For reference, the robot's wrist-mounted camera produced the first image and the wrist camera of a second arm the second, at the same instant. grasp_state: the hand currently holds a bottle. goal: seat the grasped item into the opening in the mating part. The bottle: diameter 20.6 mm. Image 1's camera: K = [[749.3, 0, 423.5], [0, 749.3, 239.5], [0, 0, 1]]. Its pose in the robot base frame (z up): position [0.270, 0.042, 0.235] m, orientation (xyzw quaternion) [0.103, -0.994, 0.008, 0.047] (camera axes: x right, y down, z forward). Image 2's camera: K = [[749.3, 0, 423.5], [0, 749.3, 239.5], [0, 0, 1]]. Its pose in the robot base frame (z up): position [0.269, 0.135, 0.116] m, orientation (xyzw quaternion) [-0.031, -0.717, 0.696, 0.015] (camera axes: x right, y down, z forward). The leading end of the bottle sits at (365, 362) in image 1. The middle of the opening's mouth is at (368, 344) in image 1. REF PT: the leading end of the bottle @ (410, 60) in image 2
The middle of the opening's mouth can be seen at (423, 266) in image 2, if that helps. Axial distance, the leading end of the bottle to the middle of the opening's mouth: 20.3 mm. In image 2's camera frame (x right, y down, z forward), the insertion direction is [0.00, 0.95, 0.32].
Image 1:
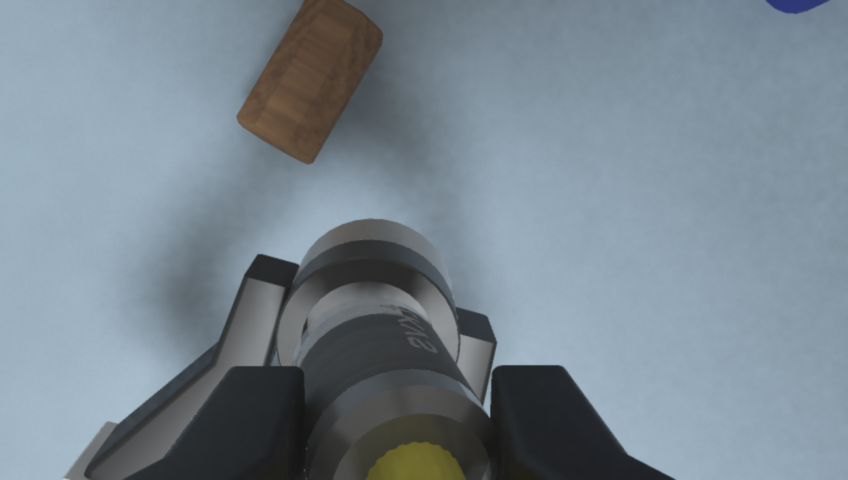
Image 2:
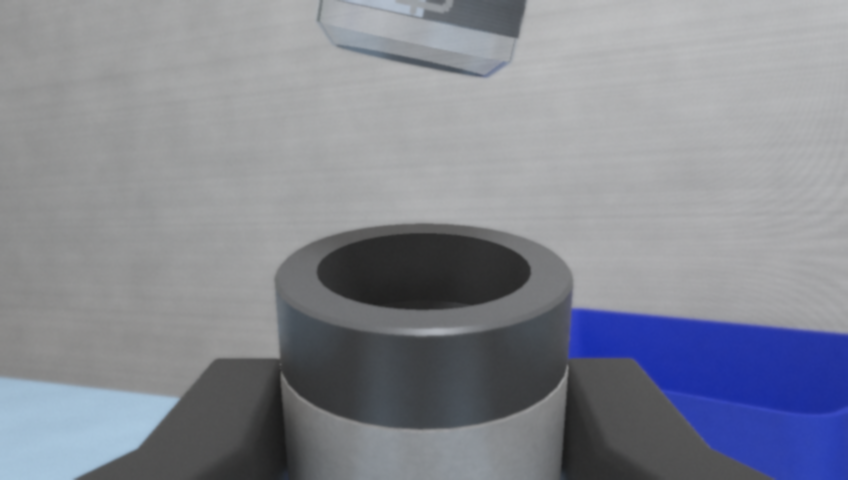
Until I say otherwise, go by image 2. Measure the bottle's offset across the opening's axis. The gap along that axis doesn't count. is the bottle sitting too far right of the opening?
no
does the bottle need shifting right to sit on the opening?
yes
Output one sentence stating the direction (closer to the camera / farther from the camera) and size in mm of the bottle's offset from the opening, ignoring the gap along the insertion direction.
The bottle is 6.5 mm farther from the camera.
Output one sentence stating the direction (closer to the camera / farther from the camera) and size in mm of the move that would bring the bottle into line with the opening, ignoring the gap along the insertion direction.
Move it 6.5 mm closer to the camera.
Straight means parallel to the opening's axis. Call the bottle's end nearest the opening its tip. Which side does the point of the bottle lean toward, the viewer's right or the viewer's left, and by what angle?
The viewer's left, 12°
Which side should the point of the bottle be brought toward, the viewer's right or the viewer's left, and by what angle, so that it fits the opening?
The viewer's right, 12°
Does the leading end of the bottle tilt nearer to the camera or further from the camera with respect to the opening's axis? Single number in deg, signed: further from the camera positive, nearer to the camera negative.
-3
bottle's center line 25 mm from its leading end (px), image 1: (404, 464)
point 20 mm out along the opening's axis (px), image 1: (362, 404)
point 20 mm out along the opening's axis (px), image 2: (423, 70)
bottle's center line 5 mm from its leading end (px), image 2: (420, 11)
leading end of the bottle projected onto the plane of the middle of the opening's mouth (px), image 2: (412, 245)
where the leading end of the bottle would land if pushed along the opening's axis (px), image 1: (371, 307)
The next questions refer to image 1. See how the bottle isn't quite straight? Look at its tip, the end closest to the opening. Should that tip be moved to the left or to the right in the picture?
Right
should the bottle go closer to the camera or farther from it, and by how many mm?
farther from the camera, 6.6 mm
